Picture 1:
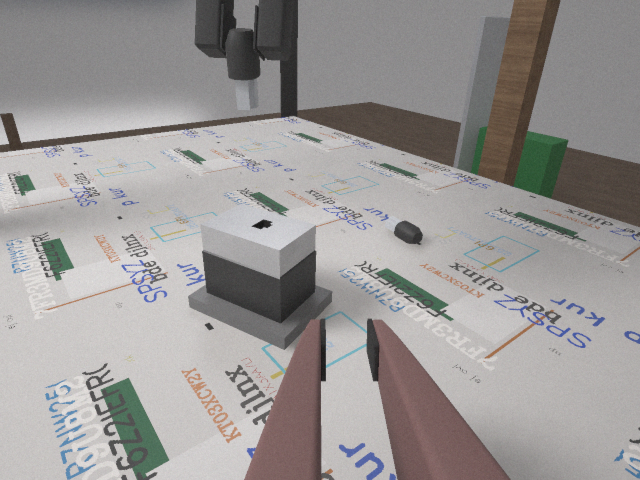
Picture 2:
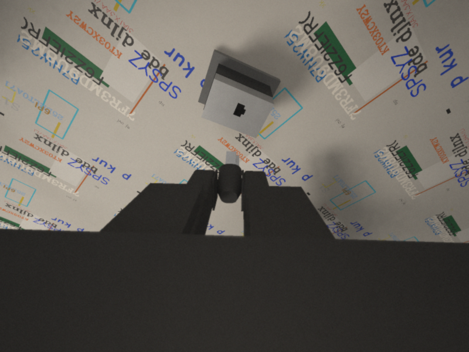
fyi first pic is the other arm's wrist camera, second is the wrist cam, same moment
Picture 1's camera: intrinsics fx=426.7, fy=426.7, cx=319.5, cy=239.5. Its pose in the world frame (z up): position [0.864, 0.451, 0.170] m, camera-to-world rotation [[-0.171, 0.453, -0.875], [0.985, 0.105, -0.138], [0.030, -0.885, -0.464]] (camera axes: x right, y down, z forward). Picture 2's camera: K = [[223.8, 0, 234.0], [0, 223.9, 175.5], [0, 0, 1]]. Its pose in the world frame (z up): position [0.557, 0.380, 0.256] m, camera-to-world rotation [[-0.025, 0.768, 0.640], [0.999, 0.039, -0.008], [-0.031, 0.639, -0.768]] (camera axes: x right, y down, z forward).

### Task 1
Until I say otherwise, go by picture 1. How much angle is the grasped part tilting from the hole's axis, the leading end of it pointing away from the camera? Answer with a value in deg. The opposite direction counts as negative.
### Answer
5
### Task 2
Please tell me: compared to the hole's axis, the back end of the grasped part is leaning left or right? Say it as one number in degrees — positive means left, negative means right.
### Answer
2
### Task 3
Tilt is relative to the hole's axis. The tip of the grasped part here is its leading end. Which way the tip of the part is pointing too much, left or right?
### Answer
It points too much to the right.
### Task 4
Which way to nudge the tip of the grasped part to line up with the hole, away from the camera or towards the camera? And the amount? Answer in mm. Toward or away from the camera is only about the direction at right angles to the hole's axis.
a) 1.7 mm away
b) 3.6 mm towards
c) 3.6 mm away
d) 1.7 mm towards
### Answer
c
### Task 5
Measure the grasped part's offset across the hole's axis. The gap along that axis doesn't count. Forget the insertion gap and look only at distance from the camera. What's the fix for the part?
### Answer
Move it away from the camera.
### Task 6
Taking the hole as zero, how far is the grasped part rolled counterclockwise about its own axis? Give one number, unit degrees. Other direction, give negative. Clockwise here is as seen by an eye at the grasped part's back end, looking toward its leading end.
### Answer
22
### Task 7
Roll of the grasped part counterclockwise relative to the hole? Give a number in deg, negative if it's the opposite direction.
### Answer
22
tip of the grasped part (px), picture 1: (247, 107)
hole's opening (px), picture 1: (262, 224)
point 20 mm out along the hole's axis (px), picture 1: (261, 192)
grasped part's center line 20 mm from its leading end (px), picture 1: (243, 66)
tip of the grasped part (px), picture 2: (231, 157)
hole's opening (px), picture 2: (239, 110)
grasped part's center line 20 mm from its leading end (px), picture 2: (230, 177)
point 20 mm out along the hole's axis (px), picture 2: (238, 119)
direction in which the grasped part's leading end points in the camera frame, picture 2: [0.03, -0.71, 0.70]
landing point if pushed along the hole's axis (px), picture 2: (234, 115)
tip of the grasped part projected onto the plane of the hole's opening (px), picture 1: (252, 227)
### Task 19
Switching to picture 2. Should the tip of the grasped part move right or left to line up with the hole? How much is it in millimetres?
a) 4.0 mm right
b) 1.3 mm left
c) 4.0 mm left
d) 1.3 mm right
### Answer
a
